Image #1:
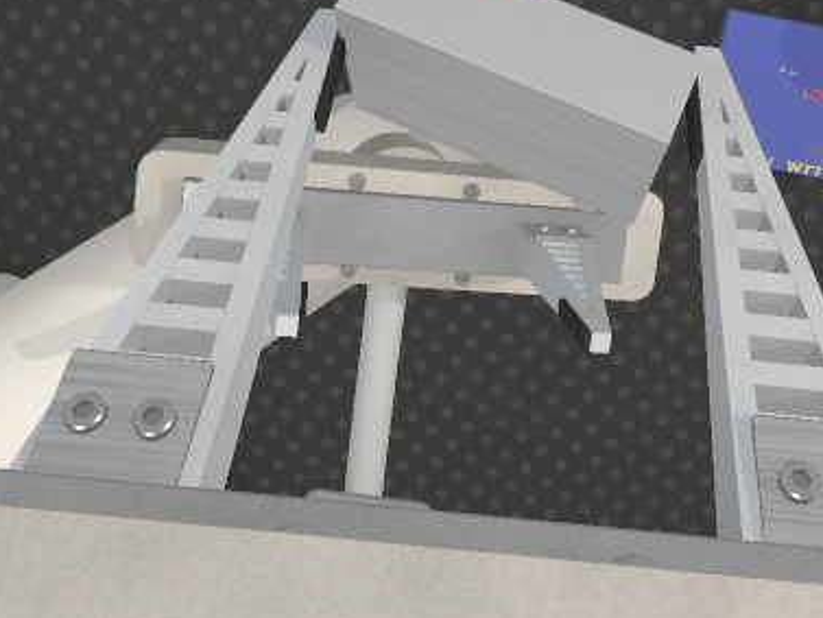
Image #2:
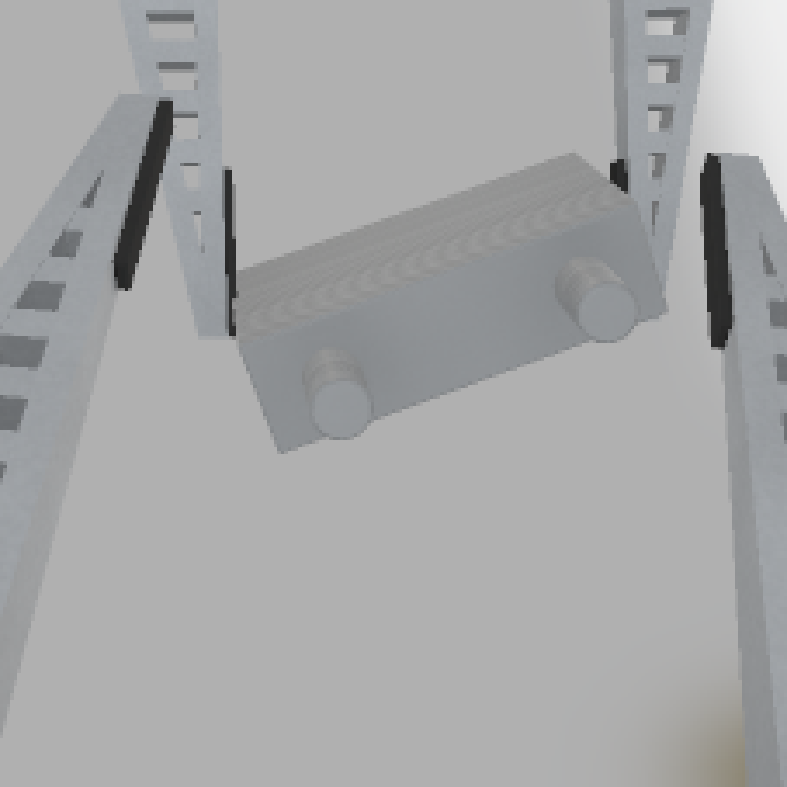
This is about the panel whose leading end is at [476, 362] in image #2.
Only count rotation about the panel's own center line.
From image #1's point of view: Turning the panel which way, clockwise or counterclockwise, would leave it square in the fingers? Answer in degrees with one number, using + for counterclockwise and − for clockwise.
19
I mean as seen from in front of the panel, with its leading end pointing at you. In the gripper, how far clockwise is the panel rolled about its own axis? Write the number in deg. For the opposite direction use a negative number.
-19
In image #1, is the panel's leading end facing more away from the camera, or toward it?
Away
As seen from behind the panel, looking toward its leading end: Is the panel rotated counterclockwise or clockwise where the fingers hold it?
Clockwise
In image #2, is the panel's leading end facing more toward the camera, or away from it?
Toward
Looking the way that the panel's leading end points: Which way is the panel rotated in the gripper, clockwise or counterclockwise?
Clockwise
